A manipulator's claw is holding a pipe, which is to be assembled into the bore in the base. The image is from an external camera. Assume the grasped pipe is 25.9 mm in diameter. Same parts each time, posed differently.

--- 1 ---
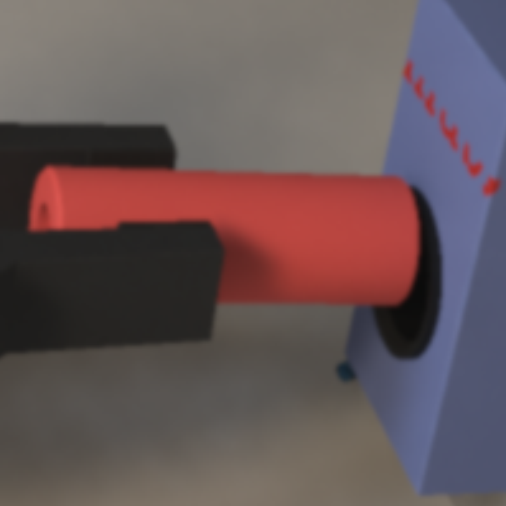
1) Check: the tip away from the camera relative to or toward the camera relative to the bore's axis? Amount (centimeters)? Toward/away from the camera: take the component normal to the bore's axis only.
Toward, 0.43 cm

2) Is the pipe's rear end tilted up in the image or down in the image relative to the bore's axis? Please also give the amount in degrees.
Up, 2°
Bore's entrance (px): (399, 272)
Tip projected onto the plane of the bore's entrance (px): (406, 240)
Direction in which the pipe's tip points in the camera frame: [0.96, 0.02, 0.28]

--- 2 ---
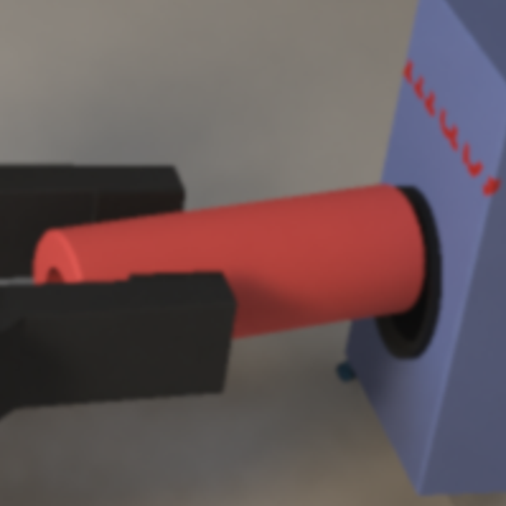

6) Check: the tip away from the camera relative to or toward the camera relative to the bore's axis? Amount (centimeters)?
Toward, 0.37 cm

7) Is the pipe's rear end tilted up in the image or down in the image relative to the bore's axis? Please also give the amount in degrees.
Down, 7°
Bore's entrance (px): (399, 272)
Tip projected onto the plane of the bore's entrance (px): (405, 247)
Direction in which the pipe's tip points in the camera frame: [0.91, -0.13, 0.40]
